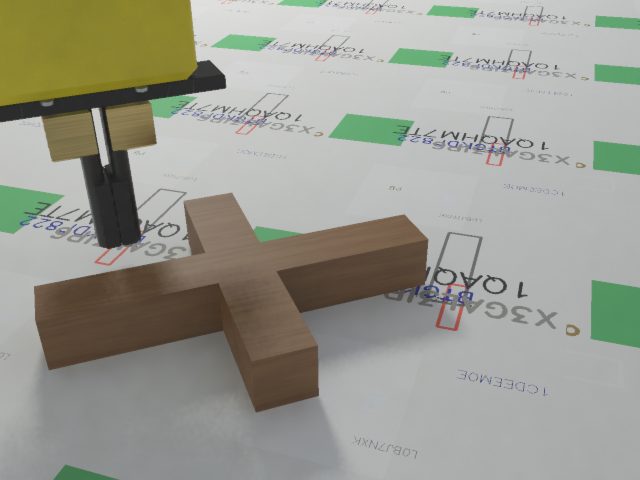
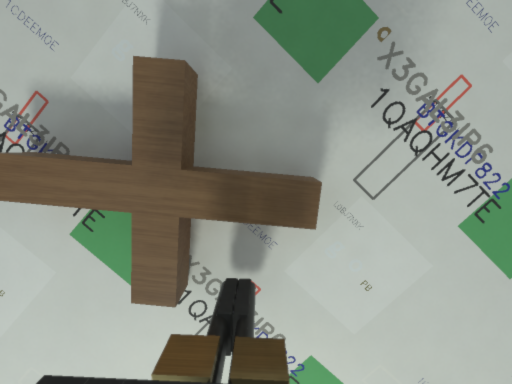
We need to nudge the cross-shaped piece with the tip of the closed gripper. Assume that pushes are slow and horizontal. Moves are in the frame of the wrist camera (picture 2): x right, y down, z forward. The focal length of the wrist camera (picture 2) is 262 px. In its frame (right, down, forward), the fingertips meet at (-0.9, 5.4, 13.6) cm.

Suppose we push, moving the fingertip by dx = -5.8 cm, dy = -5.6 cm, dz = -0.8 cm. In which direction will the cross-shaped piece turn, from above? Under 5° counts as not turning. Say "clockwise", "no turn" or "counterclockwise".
clockwise
